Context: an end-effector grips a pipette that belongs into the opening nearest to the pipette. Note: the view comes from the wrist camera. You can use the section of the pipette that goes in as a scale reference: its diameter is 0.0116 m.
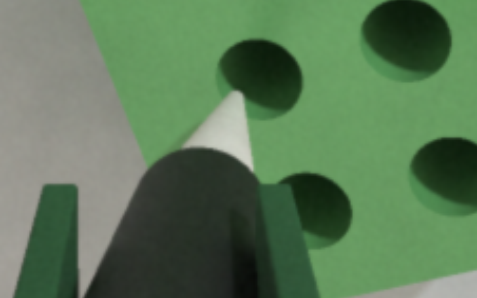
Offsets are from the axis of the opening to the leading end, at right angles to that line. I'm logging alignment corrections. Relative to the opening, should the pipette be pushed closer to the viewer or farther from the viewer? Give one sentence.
It should be pushed closer to the viewer.
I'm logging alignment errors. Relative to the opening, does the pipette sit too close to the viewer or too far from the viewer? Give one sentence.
It sits too far from the viewer.
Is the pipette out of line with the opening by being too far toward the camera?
No
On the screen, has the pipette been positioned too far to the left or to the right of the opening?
It has been positioned too far to the left.
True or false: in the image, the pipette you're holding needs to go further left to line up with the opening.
False
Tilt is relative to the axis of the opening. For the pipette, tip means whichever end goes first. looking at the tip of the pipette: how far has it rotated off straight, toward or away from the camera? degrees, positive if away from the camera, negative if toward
+13°
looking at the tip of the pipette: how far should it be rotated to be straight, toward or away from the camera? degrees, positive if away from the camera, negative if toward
-13°
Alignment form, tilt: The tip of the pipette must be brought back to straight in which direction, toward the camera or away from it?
The tip must be brought back 13° toward the camera.
